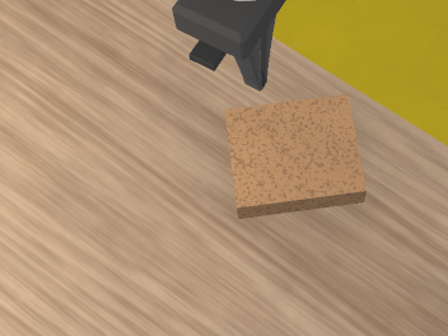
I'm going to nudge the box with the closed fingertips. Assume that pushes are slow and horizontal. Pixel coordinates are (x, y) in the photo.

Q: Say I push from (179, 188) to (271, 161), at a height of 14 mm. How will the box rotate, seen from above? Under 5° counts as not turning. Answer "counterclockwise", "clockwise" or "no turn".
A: no turn
